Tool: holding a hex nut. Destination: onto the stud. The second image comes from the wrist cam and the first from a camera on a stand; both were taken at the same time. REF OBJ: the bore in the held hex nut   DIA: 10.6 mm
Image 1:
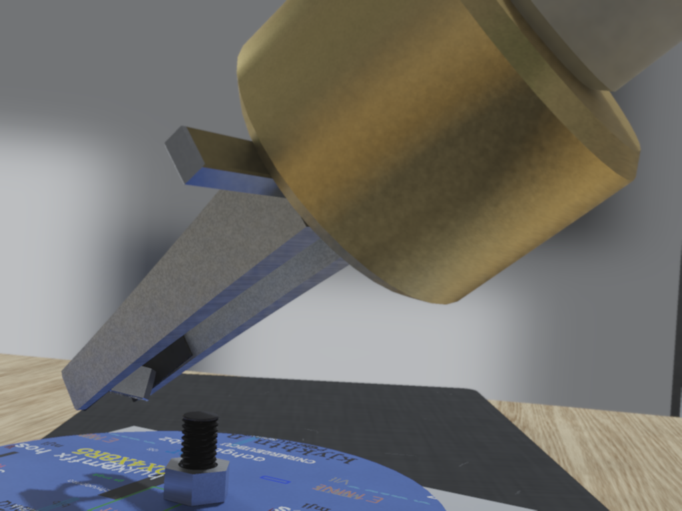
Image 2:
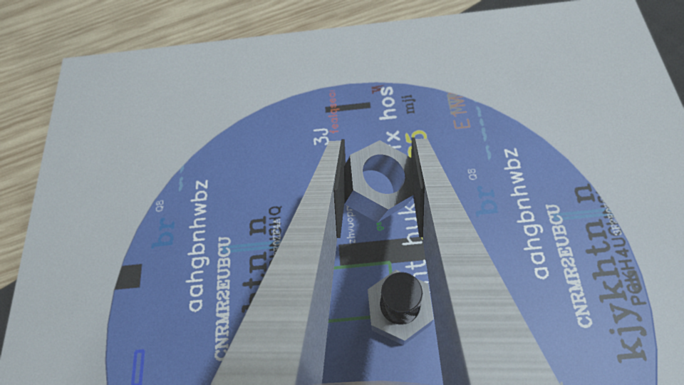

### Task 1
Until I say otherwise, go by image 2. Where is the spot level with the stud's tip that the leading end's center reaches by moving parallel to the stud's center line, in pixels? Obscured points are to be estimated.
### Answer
[373, 193]
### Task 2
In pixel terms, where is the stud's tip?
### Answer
[402, 291]
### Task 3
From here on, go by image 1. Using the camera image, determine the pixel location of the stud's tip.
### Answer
[200, 415]
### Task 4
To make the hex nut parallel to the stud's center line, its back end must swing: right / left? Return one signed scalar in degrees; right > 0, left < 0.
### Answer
-12
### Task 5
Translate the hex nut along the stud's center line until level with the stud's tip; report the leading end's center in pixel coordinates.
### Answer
[117, 403]
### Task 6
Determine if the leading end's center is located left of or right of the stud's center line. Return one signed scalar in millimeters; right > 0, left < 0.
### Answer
-22.5
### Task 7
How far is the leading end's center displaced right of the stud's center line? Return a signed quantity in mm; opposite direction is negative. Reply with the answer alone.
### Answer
-22.5
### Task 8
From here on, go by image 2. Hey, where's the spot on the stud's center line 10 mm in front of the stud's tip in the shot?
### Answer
[403, 280]
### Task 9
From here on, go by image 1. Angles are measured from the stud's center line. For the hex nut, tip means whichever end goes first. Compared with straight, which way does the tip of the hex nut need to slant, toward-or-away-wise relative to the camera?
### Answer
Away from the camera
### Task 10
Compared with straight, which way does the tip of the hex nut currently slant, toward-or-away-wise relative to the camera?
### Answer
Toward the camera
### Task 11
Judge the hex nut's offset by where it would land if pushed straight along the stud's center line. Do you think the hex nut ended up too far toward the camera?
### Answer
No
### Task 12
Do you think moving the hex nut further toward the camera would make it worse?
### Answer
No
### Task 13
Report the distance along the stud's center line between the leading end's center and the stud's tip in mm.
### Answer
2.6 mm
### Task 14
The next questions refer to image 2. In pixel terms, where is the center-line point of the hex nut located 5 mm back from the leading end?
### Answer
[379, 180]
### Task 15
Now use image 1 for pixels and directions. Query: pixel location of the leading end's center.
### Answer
[117, 393]
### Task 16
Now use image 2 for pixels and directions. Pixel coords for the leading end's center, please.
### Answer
[373, 188]
